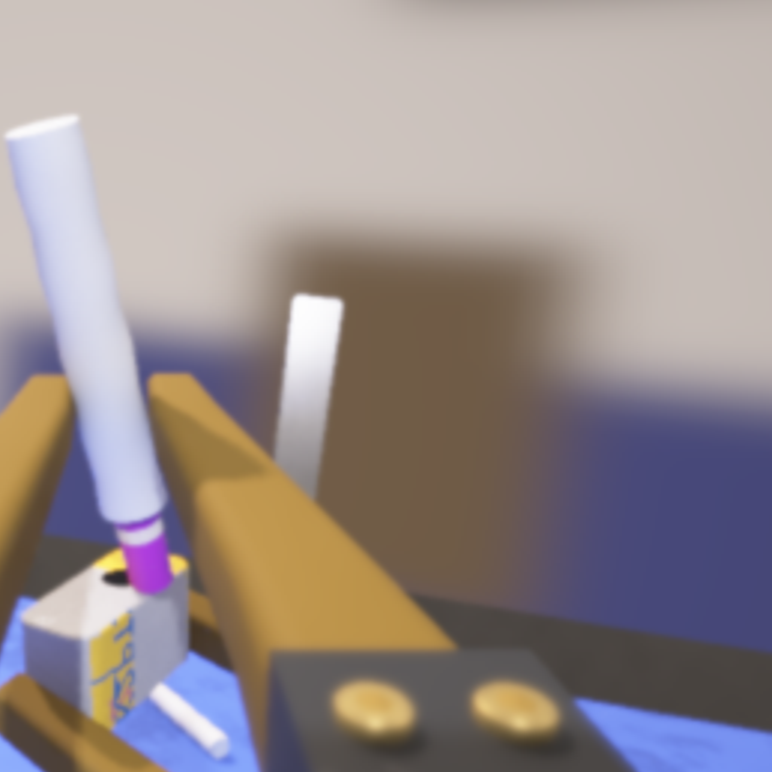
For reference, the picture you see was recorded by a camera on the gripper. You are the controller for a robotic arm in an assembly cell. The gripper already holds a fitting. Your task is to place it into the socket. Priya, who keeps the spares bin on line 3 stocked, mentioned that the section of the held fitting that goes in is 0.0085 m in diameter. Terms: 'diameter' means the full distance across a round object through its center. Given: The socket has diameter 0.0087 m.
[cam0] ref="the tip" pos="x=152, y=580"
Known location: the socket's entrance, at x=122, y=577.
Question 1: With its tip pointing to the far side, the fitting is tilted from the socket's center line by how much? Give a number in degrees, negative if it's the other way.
10
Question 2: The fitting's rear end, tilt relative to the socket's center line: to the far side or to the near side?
near side
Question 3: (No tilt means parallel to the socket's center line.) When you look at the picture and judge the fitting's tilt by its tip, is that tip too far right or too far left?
The tip is too far right.
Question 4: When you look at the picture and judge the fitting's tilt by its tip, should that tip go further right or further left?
The tip should go further left.
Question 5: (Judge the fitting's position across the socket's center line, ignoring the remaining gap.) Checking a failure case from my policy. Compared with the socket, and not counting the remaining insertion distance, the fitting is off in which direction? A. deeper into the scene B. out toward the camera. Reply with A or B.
B
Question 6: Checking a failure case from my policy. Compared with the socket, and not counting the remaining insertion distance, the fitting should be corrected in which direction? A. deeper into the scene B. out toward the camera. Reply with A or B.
A
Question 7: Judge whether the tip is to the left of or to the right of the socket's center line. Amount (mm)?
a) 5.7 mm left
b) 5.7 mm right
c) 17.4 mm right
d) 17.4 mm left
b
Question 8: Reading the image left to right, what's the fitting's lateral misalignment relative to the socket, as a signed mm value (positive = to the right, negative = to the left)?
+5.7 mm
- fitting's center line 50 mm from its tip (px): x=93, y=339
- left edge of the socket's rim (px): x=100, y=578
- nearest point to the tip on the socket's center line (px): x=122, y=571
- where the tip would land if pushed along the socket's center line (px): x=152, y=587
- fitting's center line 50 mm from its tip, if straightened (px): x=145, y=320
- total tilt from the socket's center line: 14°
